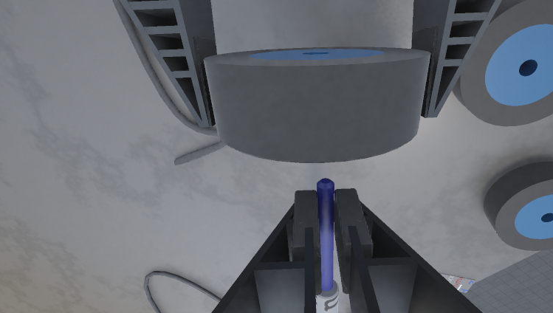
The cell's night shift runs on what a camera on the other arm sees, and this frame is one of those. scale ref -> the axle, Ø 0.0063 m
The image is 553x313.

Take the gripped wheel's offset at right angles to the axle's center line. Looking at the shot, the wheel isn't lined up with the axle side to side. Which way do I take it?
Right
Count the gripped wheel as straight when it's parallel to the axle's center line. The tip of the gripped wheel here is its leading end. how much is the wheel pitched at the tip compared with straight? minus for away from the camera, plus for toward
+3°
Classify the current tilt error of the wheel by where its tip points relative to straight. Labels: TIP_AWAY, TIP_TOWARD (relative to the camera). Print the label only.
TIP_TOWARD
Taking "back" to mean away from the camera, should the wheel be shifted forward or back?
back
